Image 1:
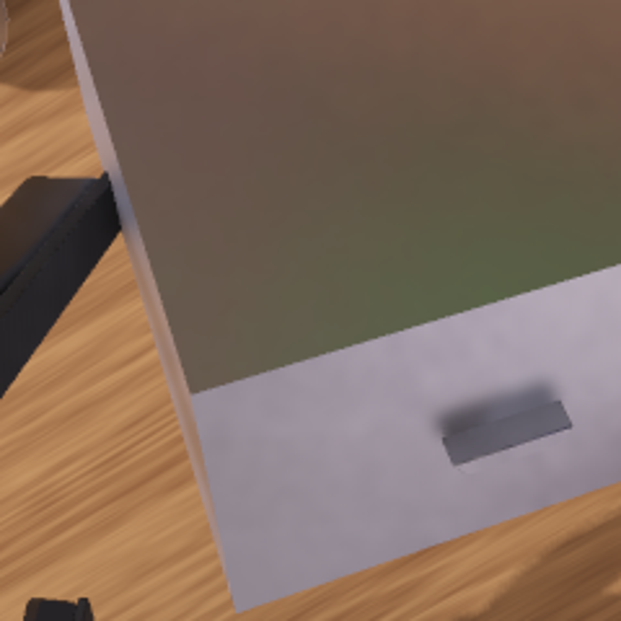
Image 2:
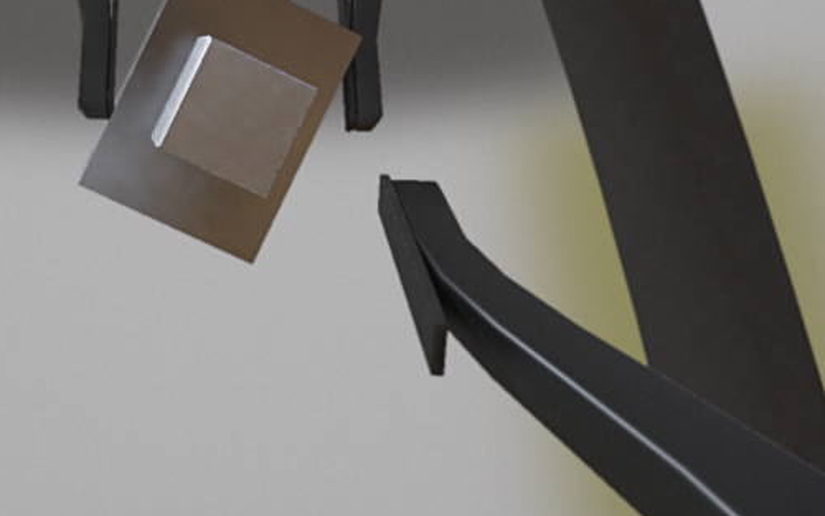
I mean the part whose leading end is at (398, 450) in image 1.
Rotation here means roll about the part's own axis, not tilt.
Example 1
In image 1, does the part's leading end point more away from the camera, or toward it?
Away
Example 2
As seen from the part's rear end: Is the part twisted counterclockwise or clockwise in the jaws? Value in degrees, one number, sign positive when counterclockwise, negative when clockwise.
+22.8
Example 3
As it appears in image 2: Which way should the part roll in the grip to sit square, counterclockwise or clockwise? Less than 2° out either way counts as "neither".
Counterclockwise
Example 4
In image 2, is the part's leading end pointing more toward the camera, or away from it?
Toward
